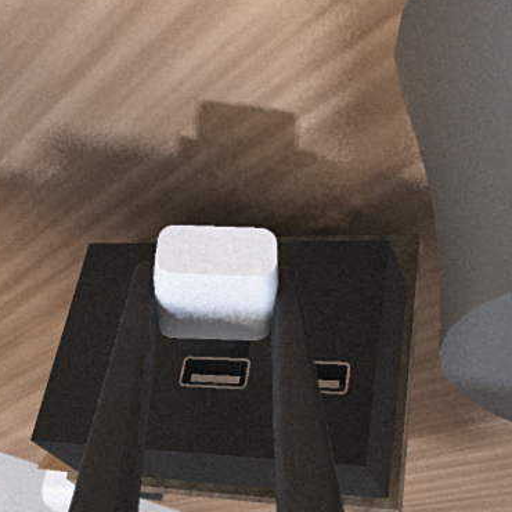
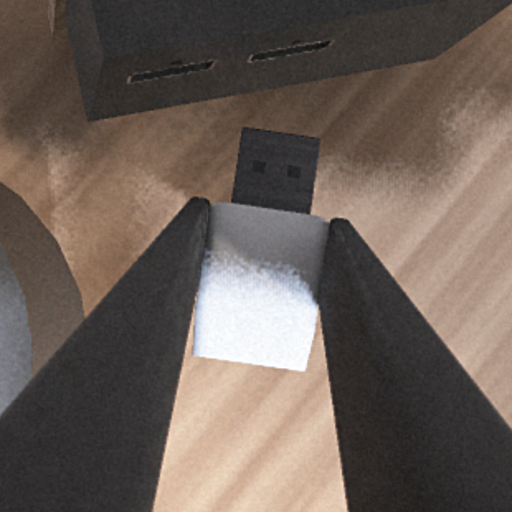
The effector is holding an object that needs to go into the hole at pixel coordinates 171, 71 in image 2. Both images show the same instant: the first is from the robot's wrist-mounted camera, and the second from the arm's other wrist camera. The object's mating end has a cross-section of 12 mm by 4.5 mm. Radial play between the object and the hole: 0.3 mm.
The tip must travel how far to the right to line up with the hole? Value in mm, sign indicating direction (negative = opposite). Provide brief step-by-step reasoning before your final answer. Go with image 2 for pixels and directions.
Tip at [280, 135], hole at [171, 71]
Gap along the axis ≈ 12.5 mm
Pushed straight in, it lands at [262, 55]
Its miss has a component of 92.5 px to the right
Scale that way ≈ 6.62 px/mm
Offset = 92.5 / 6.62 = 14.0 mm
So: -14.0
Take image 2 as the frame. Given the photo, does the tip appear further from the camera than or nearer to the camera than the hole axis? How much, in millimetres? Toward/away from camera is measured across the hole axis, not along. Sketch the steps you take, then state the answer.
Image 2: tip at [280, 135], hole at [171, 71]
Image 1: tip at [213, 345], hole at [312, 376]
Let g be the gap along the axis, d the offset away from image 2's camera, and s the offset to the right in image 2
s ≈ 14.0 mm
In image 2 it looks 12.7 mm out along the axis: 0.98 g + 0.21 d - 0.01 s = 12.7
In image 1 it looks 13.8 mm out along the axis: 0.45 g + 0.79 d + 0.4 s = 13.8
Solving: g = 12.4 mm, d = 3.3 mm
So: Further, 3.3 mm
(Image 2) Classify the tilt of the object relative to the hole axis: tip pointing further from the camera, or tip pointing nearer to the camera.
Further
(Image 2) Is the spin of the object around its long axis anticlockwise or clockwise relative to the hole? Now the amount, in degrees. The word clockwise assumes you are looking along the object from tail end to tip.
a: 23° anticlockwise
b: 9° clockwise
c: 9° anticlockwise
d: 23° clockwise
c
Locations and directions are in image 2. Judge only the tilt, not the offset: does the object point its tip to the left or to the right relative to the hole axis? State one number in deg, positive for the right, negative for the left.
21
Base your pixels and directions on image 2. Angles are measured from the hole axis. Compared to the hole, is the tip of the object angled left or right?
Right.
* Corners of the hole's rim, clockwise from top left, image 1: [280, 362], [348, 364], [344, 392], [276, 388]
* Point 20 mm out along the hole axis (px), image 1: [279, 328]
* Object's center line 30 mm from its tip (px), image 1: [216, 266]
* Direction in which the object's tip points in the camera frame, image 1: [-0.05, 0.53, 0.84]
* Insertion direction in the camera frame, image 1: [0.31, 0.55, 0.77]
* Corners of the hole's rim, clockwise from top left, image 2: [132, 74], [214, 60], [209, 68], [129, 82]
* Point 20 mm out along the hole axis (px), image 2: [200, 201]
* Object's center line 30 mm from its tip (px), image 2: [252, 331]
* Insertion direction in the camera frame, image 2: [-0.22, -0.97, 0.04]
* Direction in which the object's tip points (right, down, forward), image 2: [0.14, -0.98, 0.11]
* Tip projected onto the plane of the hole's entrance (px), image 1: [237, 373]
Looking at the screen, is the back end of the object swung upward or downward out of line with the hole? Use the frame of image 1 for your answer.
downward
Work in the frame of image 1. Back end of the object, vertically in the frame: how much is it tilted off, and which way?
3°, down
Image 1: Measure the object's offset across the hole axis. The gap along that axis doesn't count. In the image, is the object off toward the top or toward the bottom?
Top
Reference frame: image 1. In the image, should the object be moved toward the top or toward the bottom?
Bottom
